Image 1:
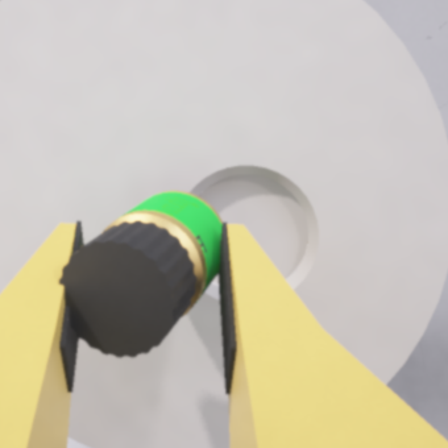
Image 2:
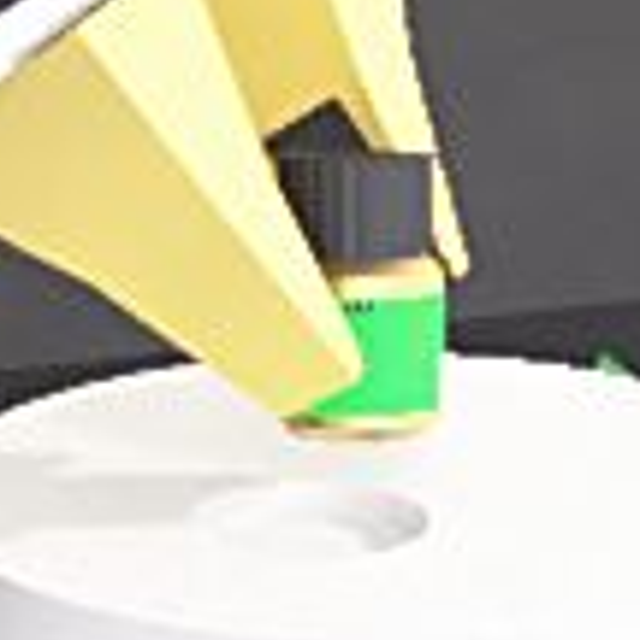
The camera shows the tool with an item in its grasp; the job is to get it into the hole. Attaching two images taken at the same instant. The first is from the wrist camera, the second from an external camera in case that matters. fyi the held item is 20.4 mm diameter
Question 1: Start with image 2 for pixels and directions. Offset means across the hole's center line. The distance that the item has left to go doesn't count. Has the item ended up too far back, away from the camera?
Yes
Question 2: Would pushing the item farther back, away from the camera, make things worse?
Yes
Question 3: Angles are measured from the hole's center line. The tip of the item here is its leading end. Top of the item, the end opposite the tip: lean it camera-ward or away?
Camera-ward
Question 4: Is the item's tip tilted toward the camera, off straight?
Yes.
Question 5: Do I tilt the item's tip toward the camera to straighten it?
No.
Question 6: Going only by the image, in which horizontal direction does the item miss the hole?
Rightward
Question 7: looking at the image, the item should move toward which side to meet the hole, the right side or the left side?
the left side
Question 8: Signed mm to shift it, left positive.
6 mm
